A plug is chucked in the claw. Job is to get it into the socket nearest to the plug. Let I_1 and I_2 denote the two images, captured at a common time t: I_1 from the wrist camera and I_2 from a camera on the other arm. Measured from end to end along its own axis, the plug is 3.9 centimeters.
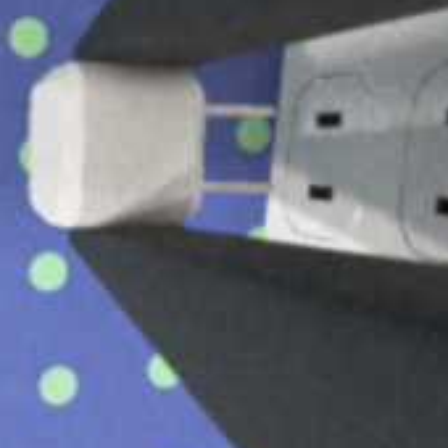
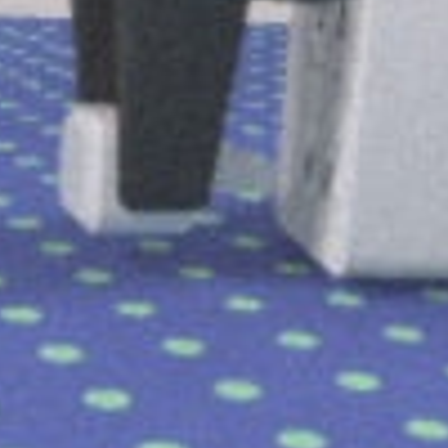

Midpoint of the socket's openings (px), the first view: [324, 156]
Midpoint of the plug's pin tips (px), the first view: [265, 150]
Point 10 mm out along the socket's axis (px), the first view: [272, 150]
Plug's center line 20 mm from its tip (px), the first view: [155, 147]
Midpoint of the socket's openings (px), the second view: [318, 173]
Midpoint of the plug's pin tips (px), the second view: [264, 171]
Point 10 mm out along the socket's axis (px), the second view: [270, 171]
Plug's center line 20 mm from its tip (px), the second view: [168, 169]
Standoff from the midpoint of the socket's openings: 11.3 mm
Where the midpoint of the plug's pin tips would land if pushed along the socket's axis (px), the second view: [318, 173]
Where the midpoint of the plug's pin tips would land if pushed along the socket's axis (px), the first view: [324, 156]
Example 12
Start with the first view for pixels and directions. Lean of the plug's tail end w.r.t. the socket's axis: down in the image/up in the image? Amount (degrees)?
4° down
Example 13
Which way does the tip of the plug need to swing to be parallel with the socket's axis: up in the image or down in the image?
Down
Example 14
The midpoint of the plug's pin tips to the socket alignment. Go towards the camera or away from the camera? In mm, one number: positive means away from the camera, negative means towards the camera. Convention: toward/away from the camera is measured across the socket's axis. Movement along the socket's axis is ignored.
0.0
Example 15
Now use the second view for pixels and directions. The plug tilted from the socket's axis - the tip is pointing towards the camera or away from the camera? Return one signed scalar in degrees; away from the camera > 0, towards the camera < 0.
4
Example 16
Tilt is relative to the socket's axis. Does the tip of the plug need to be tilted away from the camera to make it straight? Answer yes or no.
no
